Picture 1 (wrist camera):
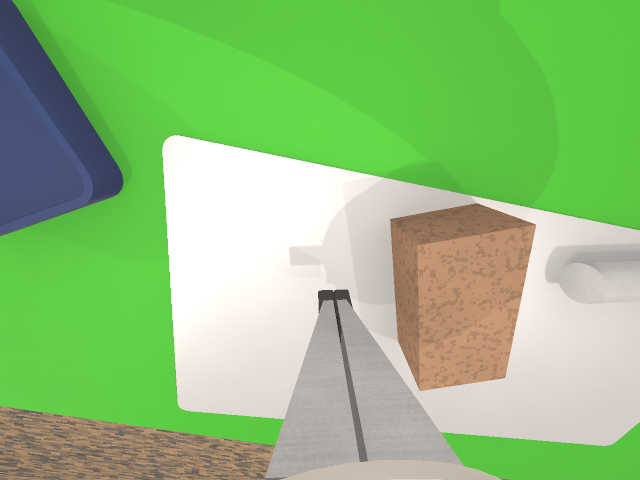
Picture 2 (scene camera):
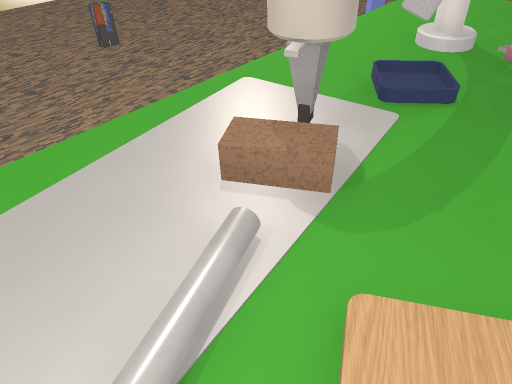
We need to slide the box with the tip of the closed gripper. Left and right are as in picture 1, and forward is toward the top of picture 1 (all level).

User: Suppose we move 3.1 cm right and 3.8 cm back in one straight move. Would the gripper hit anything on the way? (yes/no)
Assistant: no

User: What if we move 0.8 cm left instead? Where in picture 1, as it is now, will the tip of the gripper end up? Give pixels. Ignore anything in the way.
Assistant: [320, 299]
